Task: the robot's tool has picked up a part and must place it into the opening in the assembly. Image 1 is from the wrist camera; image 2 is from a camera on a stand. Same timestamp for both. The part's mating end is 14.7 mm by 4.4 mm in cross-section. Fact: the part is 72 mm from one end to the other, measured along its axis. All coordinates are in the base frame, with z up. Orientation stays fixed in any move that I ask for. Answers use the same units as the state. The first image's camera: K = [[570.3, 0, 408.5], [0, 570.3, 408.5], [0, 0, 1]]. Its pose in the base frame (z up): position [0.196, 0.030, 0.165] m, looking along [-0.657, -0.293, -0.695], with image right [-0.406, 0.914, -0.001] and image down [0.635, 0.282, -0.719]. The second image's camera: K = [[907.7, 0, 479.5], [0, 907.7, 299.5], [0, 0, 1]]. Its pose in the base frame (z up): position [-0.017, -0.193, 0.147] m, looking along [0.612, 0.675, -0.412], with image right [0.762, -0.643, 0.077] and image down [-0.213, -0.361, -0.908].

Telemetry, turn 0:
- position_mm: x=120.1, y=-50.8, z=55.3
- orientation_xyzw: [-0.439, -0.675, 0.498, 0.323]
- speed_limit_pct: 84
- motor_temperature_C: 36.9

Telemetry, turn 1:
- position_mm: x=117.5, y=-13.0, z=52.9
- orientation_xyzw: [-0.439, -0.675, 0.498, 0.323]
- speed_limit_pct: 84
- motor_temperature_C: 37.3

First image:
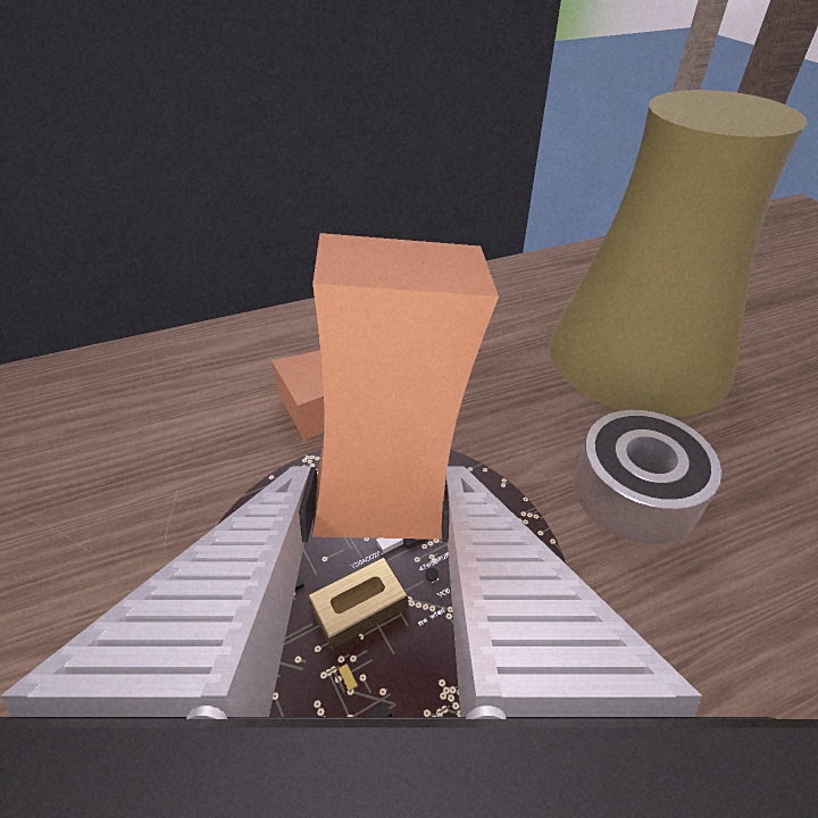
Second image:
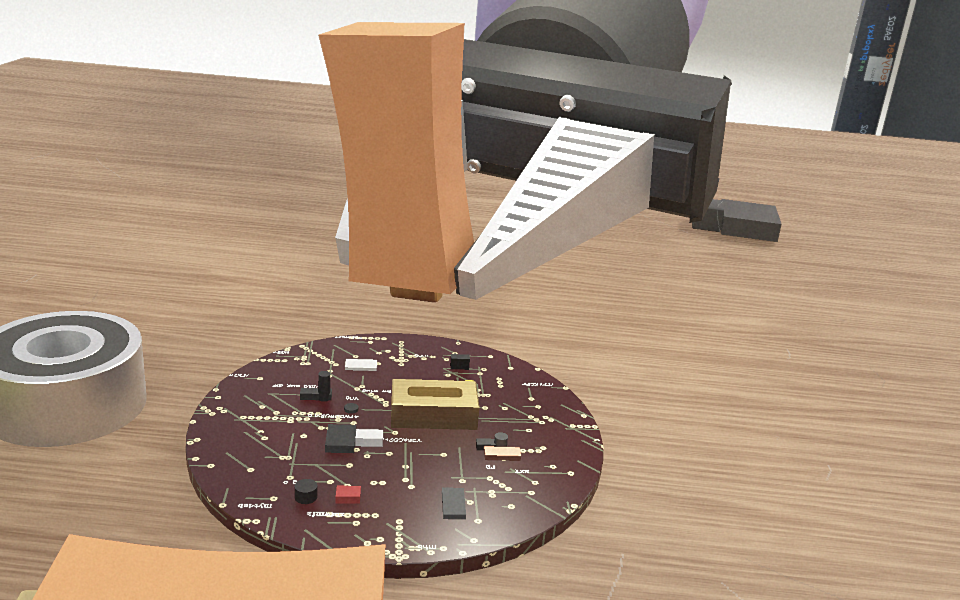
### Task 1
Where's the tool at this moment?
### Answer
x=117.5, y=-13.0, z=52.9
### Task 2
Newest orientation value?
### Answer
[-0.439, -0.675, 0.498, 0.323]
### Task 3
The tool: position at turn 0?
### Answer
x=120.1, y=-50.8, z=55.3
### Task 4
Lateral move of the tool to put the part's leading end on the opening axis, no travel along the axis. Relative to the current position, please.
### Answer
x=5.5, y=-4.1, z=0.0
